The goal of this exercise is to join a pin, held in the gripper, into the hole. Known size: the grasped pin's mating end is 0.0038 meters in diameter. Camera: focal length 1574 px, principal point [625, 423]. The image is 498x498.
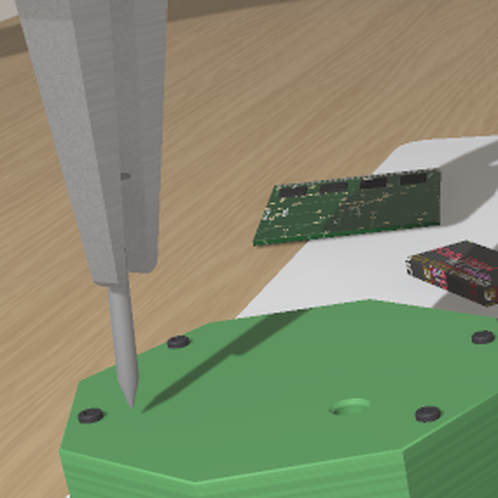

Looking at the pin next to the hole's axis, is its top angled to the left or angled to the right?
right
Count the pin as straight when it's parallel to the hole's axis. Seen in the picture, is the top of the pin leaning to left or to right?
right
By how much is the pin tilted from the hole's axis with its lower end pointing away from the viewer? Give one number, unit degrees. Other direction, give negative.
0
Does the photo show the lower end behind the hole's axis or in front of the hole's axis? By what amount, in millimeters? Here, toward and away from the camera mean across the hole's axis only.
13.6 mm behind
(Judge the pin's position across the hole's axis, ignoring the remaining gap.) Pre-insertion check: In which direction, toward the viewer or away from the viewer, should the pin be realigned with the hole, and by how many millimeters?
Toward the viewer, 13.6 mm
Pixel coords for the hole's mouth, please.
[349, 406]
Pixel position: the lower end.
[131, 407]
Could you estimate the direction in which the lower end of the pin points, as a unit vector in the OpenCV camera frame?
[-0.01, 0.93, 0.37]
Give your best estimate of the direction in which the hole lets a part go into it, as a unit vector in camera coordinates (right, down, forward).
[0.08, 0.91, 0.40]
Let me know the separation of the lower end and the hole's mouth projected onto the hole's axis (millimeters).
2.2
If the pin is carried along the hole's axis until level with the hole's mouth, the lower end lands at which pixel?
[134, 418]
